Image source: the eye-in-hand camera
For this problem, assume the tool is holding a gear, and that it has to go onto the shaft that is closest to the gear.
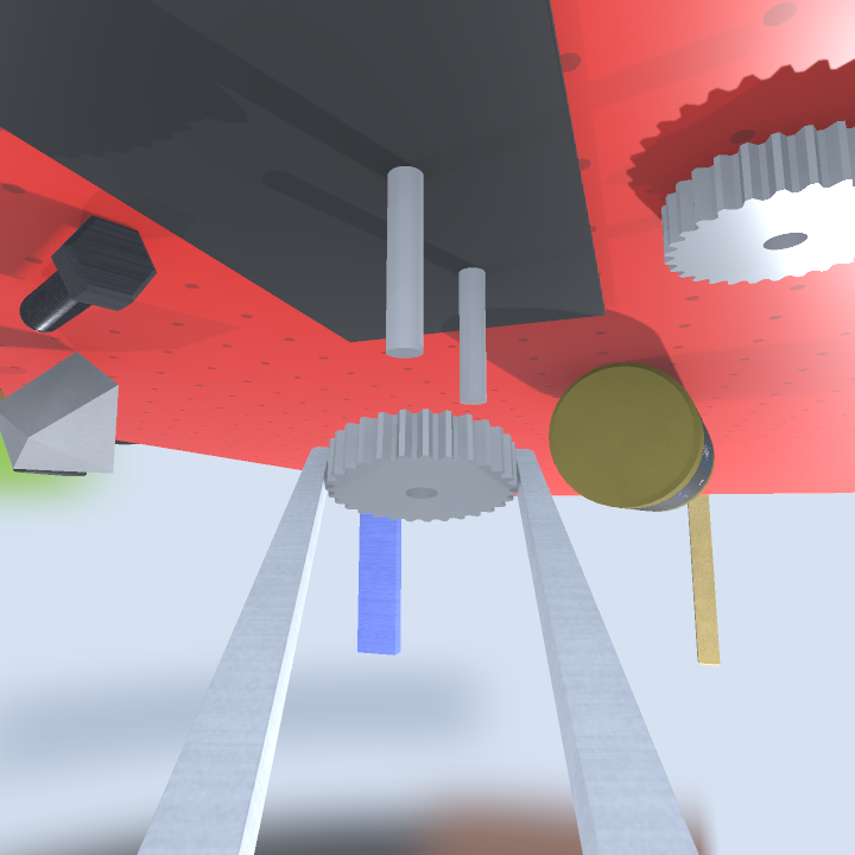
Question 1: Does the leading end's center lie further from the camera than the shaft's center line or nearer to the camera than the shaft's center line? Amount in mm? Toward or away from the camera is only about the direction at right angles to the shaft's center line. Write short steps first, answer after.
Leading end at (421, 451), shaft at (473, 402)
Gap along the axis ≈ 11.6 mm
Pushed straight on, it lands at (422, 399)
Its miss has a component of 3.0 px nearer to the camera
Scale that way ≈ 0.88 px/mm
Offset = 3.0 / 0.88 = 3.4 mm
=> nearer, 3.4 mm
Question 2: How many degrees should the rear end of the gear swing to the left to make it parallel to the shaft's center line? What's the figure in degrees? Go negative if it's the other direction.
0
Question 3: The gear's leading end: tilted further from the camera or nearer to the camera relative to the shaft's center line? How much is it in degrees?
further, 17°
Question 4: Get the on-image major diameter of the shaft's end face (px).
27 px
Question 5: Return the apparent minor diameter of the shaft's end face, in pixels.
5 px
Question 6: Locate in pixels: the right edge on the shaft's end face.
(486, 402)
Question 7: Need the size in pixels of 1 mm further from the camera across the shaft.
0.9
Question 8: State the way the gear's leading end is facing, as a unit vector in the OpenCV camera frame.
[0.01, -0.90, 0.44]
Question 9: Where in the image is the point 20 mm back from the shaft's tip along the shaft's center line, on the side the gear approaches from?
(474, 491)
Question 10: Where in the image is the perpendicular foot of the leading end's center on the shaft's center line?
(473, 453)
